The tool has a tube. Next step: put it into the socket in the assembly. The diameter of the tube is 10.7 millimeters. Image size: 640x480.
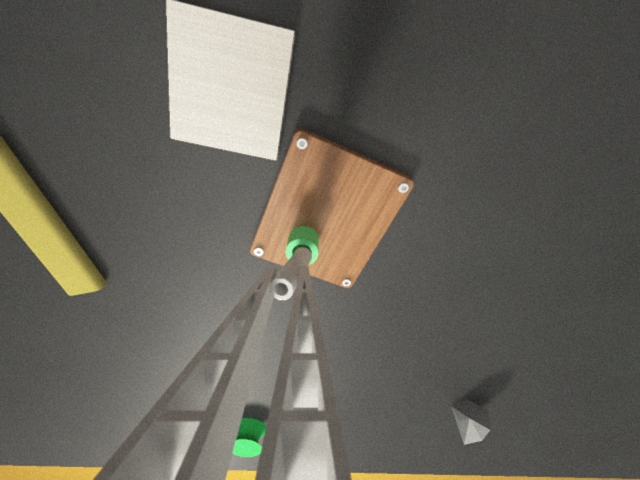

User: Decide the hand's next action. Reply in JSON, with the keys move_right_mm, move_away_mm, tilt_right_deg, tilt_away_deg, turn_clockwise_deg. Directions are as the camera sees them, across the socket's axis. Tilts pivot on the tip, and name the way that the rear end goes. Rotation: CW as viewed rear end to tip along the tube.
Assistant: {"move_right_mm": -0.9, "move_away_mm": 0.5, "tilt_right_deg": 10, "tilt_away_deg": 14, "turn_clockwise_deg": 0}

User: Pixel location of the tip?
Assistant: (303, 256)

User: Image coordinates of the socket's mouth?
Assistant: (301, 252)

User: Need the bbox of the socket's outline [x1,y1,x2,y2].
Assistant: [291, 244, 312, 261]

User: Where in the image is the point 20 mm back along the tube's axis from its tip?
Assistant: (294, 268)

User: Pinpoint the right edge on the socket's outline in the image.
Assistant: (311, 254)

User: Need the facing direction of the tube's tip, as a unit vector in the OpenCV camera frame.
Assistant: [0.14, -0.26, 0.95]

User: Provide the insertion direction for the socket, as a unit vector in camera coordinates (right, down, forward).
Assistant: [0.00, -0.51, 0.86]

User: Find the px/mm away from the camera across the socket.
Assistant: 1.4

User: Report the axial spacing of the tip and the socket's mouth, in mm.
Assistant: 4

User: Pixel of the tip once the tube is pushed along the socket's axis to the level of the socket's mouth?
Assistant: (303, 252)
